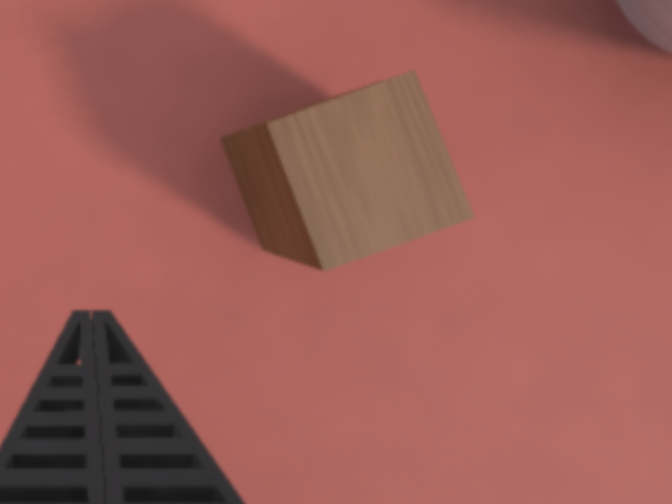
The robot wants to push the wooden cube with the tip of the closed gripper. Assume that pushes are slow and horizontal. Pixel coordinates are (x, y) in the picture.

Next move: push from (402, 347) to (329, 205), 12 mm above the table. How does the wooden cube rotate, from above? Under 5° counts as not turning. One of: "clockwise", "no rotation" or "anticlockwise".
no rotation
